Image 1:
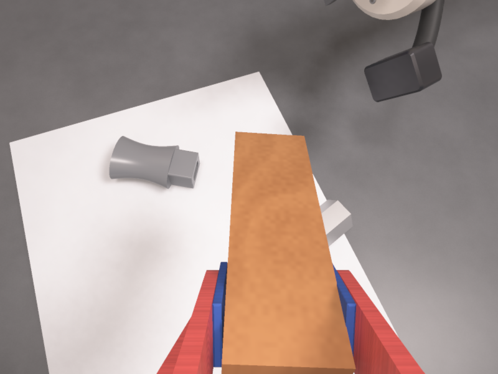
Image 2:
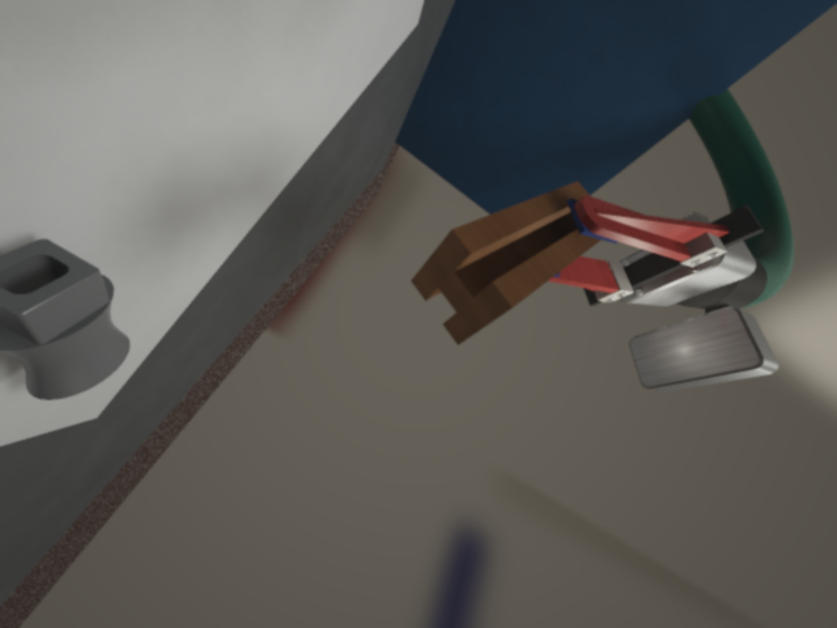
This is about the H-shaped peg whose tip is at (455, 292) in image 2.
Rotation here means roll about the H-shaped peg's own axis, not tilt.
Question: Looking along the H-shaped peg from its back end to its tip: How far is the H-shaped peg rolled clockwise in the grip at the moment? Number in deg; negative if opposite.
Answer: 4
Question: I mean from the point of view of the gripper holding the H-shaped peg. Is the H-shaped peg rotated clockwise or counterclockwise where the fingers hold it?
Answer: Clockwise
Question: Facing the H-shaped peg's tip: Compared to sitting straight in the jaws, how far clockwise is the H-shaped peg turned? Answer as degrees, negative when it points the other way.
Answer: -4
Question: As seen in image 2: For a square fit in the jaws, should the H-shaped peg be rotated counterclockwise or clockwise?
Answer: Clockwise
